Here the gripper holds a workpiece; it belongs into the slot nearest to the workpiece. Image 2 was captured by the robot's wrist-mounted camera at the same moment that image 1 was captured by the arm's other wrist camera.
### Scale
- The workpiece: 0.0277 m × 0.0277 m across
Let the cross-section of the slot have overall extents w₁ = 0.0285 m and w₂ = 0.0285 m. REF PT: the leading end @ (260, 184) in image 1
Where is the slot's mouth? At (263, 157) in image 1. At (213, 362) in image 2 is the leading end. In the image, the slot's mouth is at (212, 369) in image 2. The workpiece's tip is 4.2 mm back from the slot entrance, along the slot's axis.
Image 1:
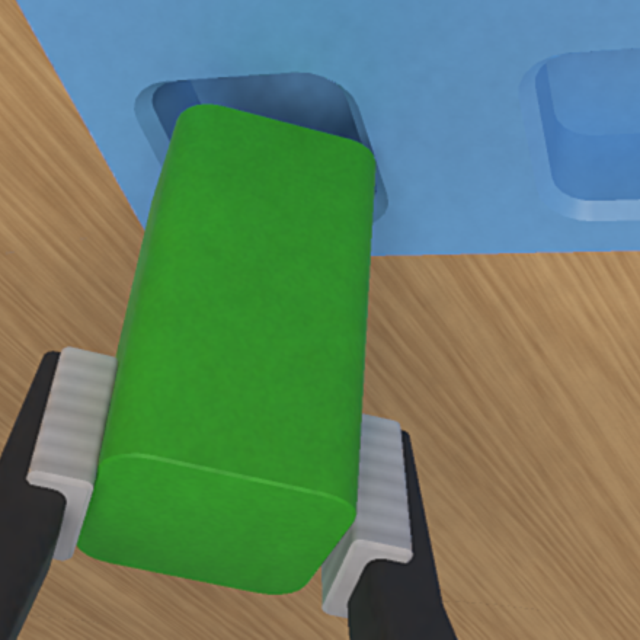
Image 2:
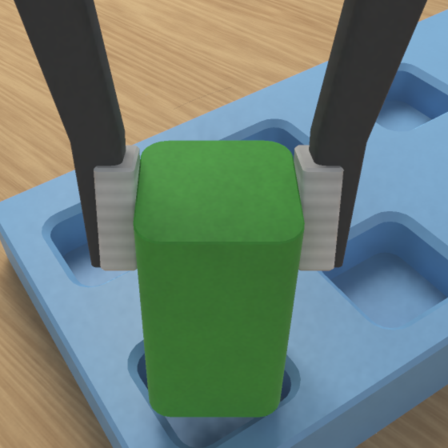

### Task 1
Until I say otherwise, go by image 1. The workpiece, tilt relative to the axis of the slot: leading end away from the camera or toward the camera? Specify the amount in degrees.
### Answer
2° away

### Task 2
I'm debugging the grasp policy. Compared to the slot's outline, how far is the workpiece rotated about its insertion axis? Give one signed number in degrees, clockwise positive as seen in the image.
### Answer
31°

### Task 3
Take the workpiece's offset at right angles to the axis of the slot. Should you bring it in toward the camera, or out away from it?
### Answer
In toward the camera

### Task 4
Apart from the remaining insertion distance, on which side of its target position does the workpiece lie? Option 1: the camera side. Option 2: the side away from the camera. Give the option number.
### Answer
2
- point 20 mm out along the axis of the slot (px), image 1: (232, 272)
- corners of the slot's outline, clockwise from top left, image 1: (137, 93), (334, 80), (381, 218), (202, 223)
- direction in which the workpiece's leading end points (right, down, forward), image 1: [0.08, -0.70, 0.71]
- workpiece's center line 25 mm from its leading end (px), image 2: (215, 285)
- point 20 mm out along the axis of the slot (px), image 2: (205, 315)
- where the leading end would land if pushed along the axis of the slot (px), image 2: (214, 372)
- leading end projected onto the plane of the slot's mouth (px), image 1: (266, 162)

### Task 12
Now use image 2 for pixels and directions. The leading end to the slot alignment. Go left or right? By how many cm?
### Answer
0.06 cm left
